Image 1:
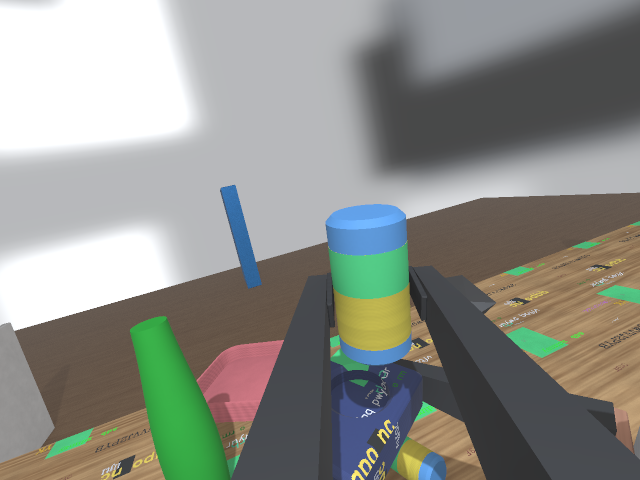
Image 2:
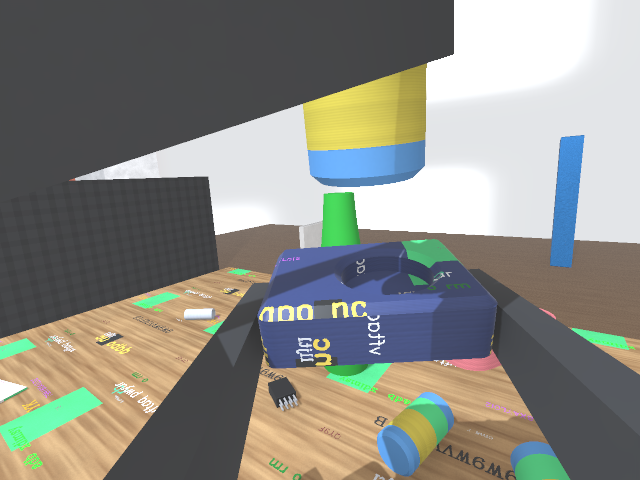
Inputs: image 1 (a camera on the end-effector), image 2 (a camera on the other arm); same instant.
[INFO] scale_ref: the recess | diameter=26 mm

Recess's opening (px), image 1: (356, 387)
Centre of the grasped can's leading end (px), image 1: (375, 346)
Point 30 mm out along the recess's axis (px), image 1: (351, 323)
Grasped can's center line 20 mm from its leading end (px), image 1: (371, 293)
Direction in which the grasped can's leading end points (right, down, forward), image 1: [0.12, 0.95, 0.29]
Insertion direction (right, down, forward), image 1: [0.11, 0.95, 0.29]
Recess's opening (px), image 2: (386, 268)
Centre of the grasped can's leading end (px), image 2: (366, 177)
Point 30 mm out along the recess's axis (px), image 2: (384, 161)
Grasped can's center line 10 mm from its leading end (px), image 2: (364, 129)
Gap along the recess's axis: 28.4 mm
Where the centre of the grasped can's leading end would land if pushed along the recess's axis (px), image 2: (370, 293)
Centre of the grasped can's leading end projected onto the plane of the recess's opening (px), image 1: (379, 411)
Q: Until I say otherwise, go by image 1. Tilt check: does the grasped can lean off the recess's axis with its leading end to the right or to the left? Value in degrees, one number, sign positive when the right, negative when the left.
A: 1
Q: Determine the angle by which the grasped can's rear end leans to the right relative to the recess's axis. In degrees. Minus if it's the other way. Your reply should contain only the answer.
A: -1
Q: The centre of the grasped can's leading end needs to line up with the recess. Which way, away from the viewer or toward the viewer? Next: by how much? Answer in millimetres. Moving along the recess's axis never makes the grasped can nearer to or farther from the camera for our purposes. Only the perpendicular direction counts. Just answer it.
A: 12.4 mm away
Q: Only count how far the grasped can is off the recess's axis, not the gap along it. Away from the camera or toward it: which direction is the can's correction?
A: Away from the camera.
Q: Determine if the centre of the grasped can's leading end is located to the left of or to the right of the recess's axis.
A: Right
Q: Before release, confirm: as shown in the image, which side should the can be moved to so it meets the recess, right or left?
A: Left
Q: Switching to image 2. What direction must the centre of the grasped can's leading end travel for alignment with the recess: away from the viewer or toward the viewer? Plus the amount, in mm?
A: 14.2 mm away
